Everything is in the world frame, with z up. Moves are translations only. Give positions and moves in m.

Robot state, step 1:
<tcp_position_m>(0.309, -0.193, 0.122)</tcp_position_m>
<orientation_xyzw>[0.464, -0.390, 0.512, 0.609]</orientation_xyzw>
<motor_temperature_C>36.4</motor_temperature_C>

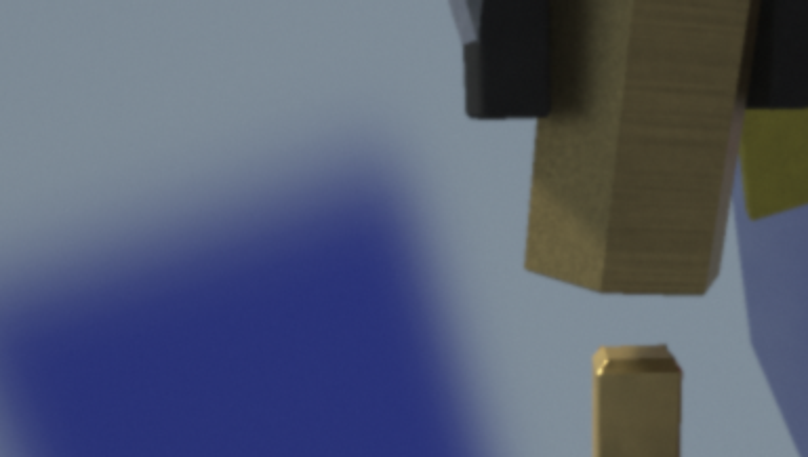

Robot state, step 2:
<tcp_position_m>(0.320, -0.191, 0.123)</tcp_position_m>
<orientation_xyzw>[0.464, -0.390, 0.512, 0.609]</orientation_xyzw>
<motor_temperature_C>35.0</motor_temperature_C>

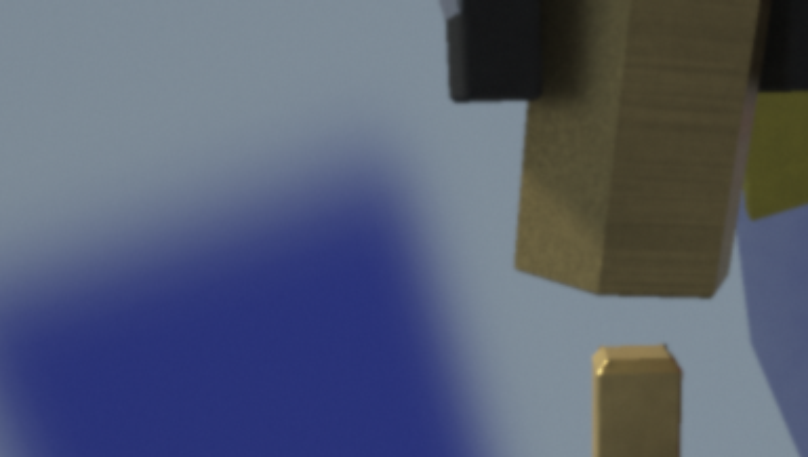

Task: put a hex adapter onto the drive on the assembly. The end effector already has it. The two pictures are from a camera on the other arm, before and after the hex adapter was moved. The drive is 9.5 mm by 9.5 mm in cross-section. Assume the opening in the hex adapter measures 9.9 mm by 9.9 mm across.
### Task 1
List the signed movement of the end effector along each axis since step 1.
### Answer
(0.011, 0.002, 0.001)
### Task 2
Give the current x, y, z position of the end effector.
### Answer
(0.320, -0.191, 0.123)
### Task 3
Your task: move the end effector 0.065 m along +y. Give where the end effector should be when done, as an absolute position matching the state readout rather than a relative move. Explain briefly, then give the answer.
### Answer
Now at (0.320, -0.191, 0.123)
Move by (0.000, 0.065, 0.000)
x: 0.320 + 0.000 = 0.320
y: -0.191 + 0.065 = -0.126
z: 0.123 + 0.000 = 0.123
So: (0.320, -0.126, 0.123)
